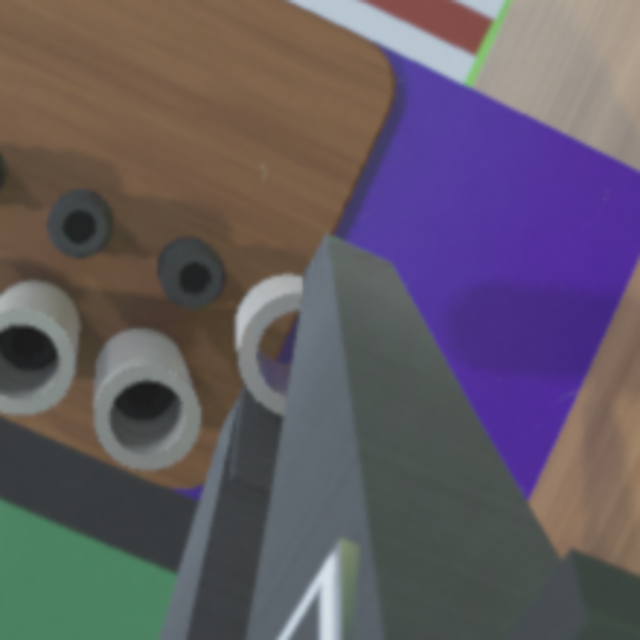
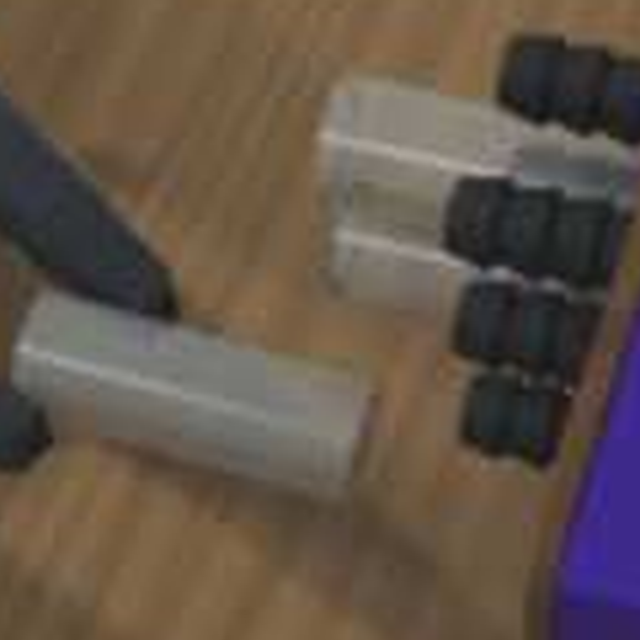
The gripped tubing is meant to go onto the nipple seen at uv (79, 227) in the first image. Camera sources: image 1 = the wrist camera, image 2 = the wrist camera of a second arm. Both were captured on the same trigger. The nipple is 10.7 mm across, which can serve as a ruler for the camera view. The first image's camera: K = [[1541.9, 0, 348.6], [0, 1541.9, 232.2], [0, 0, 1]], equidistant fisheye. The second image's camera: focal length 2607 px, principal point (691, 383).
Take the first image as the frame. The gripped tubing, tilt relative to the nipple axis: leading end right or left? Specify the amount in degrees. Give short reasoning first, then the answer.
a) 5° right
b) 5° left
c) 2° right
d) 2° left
Leading end at (288, 326)
20 mm back along its center line: (293, 338)
If it were straight, that would be at (305, 344)
The difference has a component of 11.5 px left
At about 7.29 px/mm, that's 11.5 / 7.29 = 1.6 mm
Its tail end leans asin(1.6 / 20) = 5° that way, so its leading end points right
Final answer: a
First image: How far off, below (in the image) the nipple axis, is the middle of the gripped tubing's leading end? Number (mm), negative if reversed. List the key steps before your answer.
Leading end at (288, 326), nipple at (79, 227)
Gap along the axis ≈ 13.7 mm
Pushed straight on, it lands at (277, 316)
Its miss has a component of 91.7 px down in the image
Scale that way ≈ 6.38 px/mm
Offset = 91.7 / 6.38 = 14.4 mm
Final answer: +14.4
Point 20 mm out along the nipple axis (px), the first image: (77, 235)
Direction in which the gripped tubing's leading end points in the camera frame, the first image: [-0.08, -0.02, 1.00]
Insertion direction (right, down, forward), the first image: [-0.16, -0.06, 0.99]
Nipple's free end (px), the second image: (461, 317)
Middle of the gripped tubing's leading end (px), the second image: (365, 443)
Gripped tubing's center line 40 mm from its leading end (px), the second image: (55, 356)
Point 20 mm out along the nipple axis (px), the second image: (290, 277)
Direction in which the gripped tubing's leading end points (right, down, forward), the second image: [0.96, 0.27, -0.02]
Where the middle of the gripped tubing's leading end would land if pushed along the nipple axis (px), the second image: (472, 468)
